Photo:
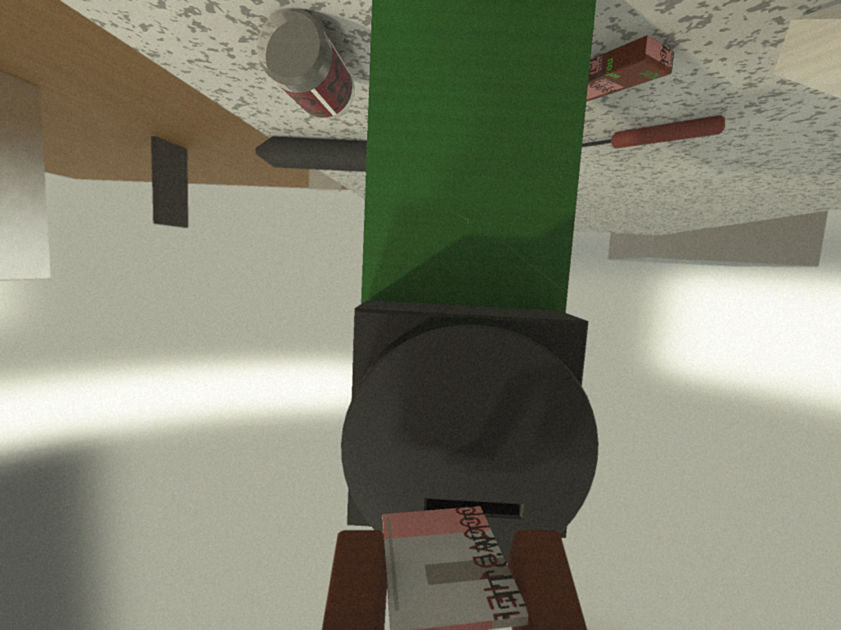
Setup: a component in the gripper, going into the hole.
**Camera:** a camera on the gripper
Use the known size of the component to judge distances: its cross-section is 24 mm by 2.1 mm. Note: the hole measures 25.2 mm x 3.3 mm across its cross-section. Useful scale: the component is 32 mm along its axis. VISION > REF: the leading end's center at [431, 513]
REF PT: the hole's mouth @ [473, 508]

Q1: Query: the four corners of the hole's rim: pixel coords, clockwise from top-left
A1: [426, 500], [521, 505], [520, 517], [426, 511]
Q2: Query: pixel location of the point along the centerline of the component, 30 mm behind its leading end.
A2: [459, 618]
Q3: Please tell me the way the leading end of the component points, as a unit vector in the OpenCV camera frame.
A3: [-0.13, -0.14, 0.98]
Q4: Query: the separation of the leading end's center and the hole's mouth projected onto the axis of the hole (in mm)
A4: 9.6 mm
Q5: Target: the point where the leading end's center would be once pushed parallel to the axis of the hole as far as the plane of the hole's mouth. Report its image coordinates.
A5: [431, 492]
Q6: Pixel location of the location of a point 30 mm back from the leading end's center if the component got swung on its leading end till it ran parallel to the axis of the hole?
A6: [434, 616]
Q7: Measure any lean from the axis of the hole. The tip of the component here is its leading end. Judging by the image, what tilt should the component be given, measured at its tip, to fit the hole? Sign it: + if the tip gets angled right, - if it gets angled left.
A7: 8°
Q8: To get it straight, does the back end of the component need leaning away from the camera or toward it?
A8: Toward the camera
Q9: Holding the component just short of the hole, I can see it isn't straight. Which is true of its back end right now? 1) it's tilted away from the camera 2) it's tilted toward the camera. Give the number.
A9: 1
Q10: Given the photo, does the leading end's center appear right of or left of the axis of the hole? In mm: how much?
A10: left, 10.7 mm
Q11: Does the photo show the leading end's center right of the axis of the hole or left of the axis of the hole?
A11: left
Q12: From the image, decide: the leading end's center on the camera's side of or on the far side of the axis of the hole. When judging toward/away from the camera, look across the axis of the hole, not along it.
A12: camera's side
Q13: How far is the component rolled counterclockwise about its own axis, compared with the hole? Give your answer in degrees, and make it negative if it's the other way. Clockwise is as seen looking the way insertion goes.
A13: 3
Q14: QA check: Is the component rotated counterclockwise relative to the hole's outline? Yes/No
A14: Yes
